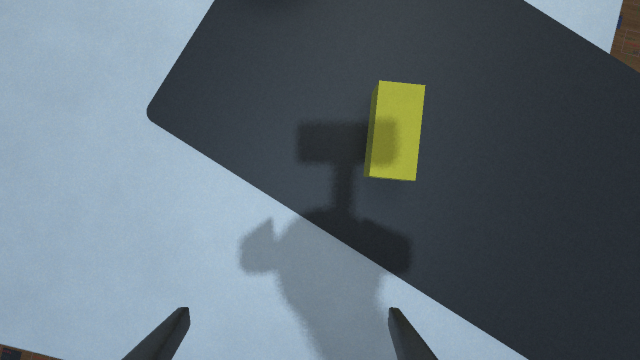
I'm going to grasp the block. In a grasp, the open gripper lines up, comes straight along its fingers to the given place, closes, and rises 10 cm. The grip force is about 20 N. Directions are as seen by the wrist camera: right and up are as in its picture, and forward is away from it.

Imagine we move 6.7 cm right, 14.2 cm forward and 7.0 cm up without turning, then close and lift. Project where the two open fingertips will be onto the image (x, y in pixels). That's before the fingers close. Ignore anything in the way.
(355, 143) and (439, 143)

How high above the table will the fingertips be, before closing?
0.9 cm

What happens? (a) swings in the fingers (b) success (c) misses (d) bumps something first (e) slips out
b
